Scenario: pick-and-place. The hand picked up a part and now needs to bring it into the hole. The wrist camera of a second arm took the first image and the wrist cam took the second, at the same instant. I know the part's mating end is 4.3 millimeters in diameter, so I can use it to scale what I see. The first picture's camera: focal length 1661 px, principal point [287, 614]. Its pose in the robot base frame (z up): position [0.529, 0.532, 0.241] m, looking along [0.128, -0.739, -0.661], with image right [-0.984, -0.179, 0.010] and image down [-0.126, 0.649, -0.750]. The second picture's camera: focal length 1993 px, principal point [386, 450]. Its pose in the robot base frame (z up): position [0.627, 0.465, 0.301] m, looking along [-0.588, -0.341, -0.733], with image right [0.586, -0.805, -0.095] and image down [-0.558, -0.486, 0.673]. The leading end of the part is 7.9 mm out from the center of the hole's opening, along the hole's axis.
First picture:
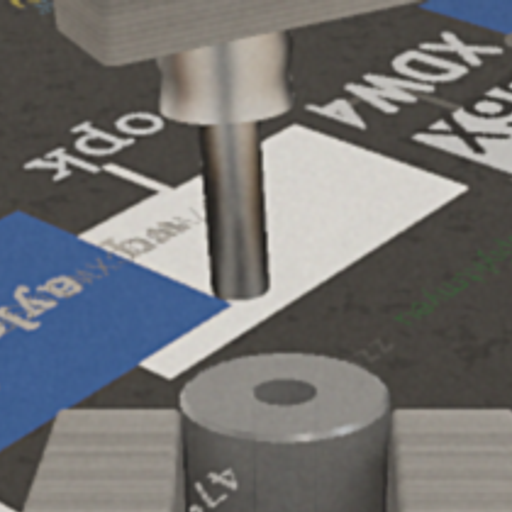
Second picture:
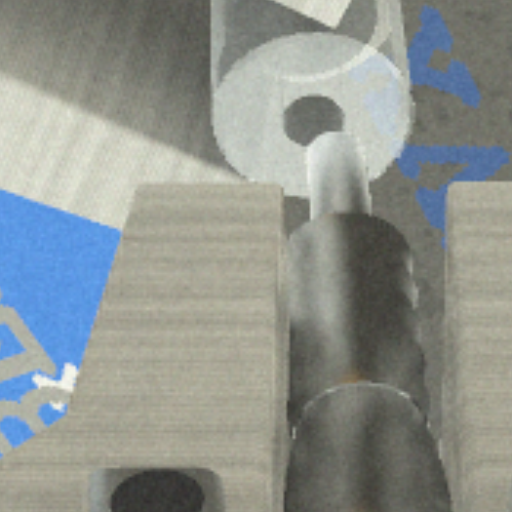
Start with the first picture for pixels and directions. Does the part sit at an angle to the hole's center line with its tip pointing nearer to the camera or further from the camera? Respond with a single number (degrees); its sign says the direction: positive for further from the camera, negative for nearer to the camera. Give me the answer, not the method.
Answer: 1
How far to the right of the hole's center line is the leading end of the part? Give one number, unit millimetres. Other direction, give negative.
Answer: -3.1
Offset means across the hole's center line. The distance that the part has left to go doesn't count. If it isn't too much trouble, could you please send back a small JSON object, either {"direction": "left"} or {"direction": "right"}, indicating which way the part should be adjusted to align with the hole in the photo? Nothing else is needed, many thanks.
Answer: {"direction": "right"}
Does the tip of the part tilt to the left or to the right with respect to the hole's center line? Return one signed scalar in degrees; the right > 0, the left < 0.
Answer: 3
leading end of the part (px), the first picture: [240, 290]
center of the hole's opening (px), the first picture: [284, 392]
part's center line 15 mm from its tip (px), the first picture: [226, 78]
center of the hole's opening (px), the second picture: [313, 121]
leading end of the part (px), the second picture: [335, 154]
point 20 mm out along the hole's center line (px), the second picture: [326, 293]
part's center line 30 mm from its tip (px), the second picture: [360, 431]
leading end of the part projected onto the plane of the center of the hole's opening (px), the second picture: [329, 90]
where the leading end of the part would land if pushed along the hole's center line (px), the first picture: [243, 392]
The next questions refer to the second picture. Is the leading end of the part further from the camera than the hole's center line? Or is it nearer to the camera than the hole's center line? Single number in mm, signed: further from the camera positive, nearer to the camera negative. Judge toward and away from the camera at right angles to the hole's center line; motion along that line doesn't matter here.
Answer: -2.7
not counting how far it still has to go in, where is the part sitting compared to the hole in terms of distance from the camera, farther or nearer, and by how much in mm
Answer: nearer, 2.7 mm
